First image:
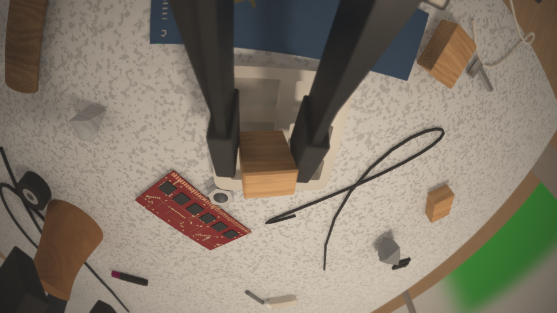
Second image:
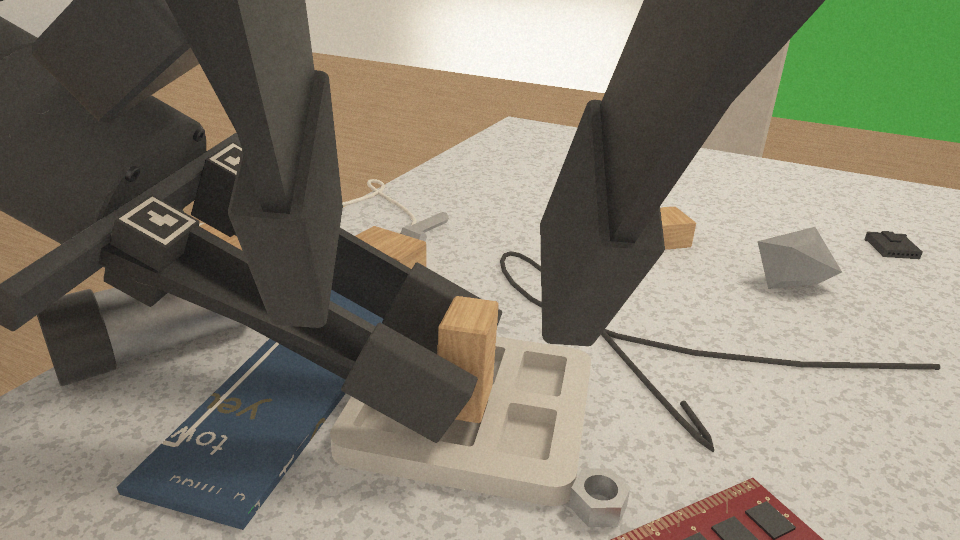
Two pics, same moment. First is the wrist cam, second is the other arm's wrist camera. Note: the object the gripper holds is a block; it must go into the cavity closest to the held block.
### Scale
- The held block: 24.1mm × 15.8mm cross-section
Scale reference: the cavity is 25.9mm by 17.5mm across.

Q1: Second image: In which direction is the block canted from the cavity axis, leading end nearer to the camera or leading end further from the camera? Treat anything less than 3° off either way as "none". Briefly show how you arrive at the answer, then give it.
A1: If it were straight, the block would be seen about 51° from end-on
It's seen about 56° from end-on
Its tail end leans 56 - 51 = 5° further from the camera, so its leading end points nearer to the camera
=> nearer
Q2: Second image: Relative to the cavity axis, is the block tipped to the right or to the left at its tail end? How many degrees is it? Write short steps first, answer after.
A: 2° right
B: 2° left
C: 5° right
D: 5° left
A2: Leading end at (464, 401)
30 mm back along its center line: (469, 326)
If it were straight, that would be at (466, 330)
The difference has a component of 2.4 px to the right
At about 3.0 px/mm, that's 2.4 / 3.0 = 0.8 mm
Its tail end leans asin(0.8 / 30) = 2° that way, so its leading end points to the left
=> A
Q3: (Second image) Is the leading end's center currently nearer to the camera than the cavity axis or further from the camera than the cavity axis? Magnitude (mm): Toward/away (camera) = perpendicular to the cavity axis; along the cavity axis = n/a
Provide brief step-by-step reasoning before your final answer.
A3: The second image: leading end at (464, 401), cavity at (457, 417)
The first image: leading end at (260, 142), cavity at (252, 135)
Let g be the gap along the axis, d the offset away from the second image's camera, and s the offset to the right in the second image
s ≈ 2.6 mm
In the second image it looks 5.5 mm out along the axis: 0.76 g + 0.65 d = 5.5
In the first image it looks 4.1 mm across the axis (right is positive): 0.99 d + 0.16 s = 4.1
Solving: g = 4.1 mm, d = 3.7 mm
=> 3.7 mm further
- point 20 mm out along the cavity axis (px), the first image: (253, 156)
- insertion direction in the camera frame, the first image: [-0.10, -0.60, 0.79]
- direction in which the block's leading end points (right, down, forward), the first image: [-0.19, -0.60, 0.77]
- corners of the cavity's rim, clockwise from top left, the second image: (442, 390), (489, 398), (473, 447), (422, 438)
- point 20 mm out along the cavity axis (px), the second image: (457, 371)
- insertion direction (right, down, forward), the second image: [-0.03, 0.88, 0.47]
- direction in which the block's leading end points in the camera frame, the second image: [-0.06, 0.92, 0.39]
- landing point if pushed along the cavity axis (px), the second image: (464, 410)
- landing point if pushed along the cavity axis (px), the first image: (259, 138)
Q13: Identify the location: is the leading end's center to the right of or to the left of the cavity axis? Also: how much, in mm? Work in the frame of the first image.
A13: 4.0 mm right
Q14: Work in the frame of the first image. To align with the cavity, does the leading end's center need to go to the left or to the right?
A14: left
